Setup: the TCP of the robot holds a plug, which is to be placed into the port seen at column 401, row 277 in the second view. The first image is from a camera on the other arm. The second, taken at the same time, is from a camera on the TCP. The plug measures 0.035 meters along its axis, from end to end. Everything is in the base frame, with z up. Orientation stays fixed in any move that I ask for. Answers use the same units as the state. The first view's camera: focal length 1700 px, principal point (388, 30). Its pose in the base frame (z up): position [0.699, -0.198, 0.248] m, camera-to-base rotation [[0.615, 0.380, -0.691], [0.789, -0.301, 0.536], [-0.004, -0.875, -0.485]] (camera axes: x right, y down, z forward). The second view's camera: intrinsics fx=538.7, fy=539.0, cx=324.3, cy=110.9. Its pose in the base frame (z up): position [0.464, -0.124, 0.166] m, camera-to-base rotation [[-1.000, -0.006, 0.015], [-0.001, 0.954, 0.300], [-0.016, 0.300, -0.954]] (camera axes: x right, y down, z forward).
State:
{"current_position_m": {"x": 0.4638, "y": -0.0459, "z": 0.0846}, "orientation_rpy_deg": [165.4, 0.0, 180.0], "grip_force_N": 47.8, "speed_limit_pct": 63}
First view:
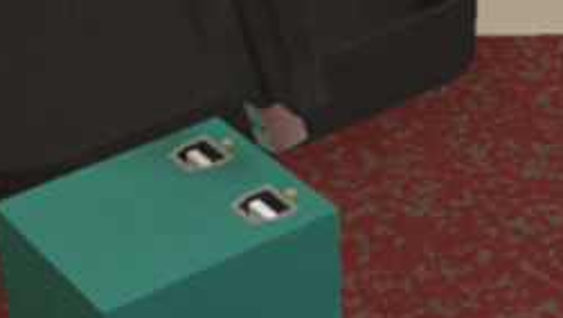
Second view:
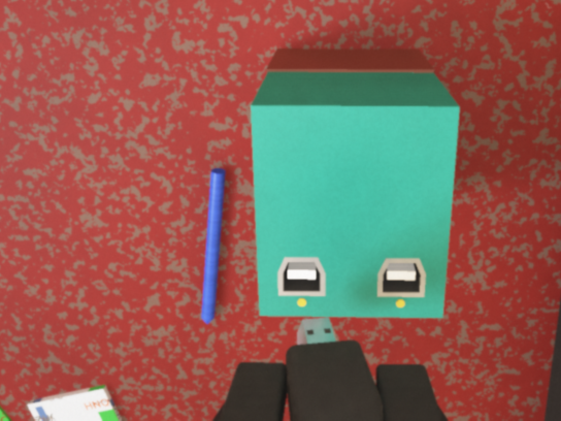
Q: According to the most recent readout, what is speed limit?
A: 63%

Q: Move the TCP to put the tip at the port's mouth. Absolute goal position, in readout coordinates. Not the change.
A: {"x": 0.4446, "y": -0.0532, "z": 0.0746}
